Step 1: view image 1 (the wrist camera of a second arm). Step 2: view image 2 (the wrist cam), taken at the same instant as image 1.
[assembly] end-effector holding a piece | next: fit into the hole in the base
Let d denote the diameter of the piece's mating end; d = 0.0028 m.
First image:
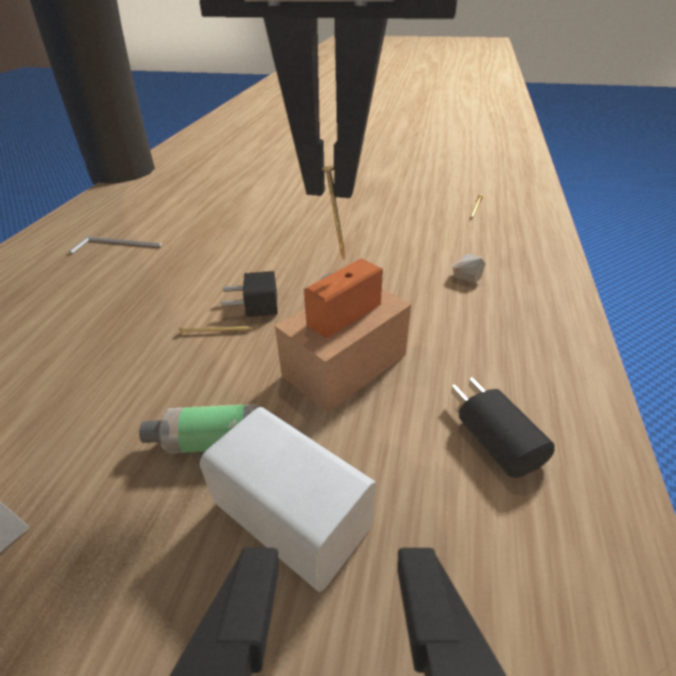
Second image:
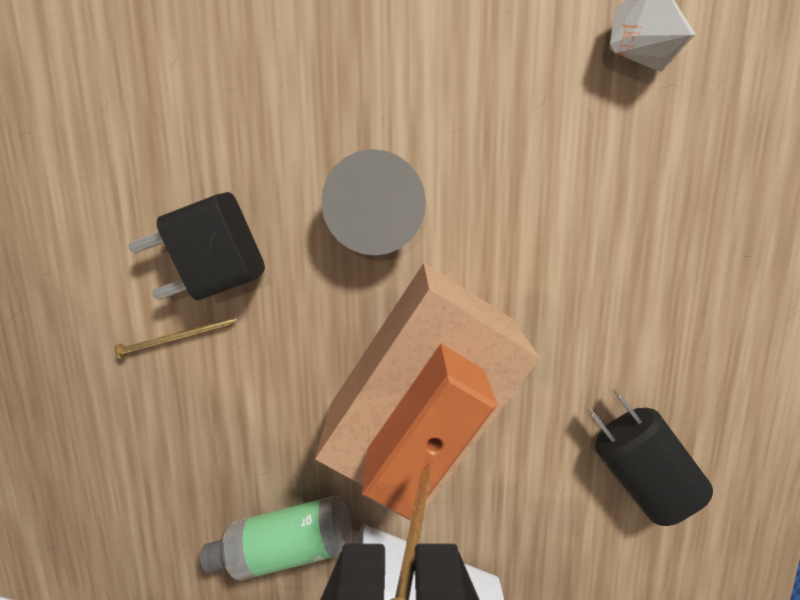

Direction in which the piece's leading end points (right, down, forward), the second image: [0.15, -0.25, 0.96]
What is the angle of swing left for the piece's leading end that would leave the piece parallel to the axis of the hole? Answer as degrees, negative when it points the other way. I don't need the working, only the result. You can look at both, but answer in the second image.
+8.7
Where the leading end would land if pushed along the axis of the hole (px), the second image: (426, 445)
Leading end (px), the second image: (428, 463)
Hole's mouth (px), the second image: (434, 445)
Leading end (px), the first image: (344, 260)
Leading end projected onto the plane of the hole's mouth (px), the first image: (344, 274)
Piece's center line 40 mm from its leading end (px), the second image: (407, 571)
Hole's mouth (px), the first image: (348, 275)
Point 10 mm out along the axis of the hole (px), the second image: (436, 465)
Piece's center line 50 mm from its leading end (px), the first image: (328, 169)
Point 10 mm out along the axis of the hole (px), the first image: (348, 259)
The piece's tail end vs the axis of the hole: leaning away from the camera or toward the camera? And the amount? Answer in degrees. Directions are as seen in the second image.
Toward, 2.0°
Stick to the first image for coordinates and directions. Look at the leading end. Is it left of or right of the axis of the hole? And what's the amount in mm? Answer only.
Left, 2.3 mm
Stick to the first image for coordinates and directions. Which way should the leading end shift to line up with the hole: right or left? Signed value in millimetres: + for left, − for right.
-2.3
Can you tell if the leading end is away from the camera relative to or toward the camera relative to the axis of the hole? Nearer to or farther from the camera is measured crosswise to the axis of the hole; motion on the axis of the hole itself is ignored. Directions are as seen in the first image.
Away
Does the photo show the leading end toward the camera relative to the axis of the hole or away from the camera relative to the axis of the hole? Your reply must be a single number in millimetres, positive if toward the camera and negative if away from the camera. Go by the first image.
-0.7
